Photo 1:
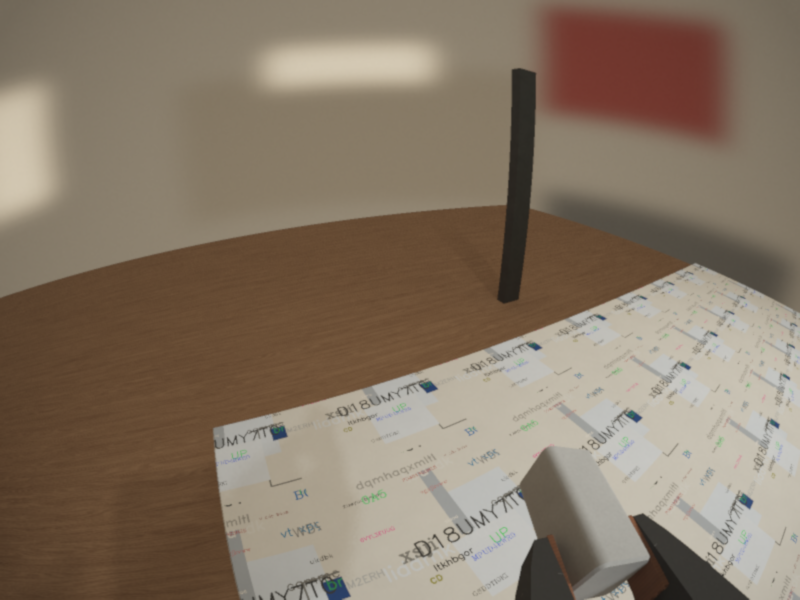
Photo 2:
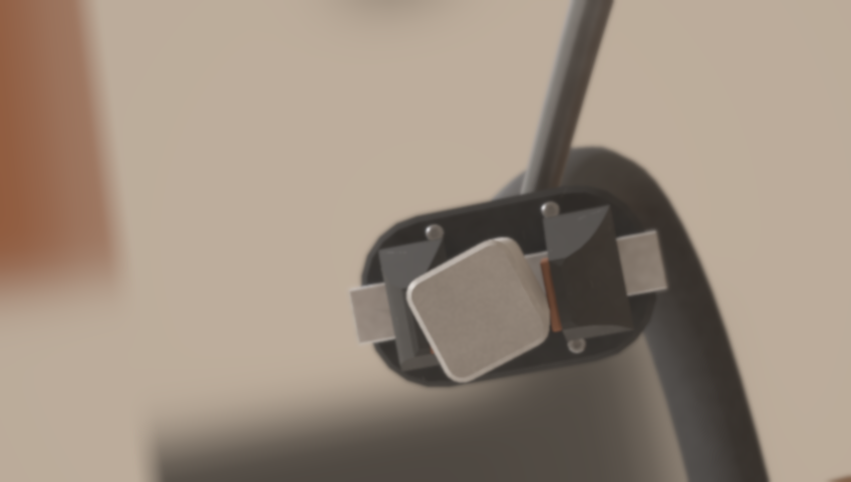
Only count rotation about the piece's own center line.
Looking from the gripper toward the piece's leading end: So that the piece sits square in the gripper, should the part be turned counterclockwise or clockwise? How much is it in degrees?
Counterclockwise, 17.5 degrees
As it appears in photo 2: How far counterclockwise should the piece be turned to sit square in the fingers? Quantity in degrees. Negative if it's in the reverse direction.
-17.5
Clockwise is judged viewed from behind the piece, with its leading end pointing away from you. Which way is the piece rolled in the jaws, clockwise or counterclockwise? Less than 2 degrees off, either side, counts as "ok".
Clockwise
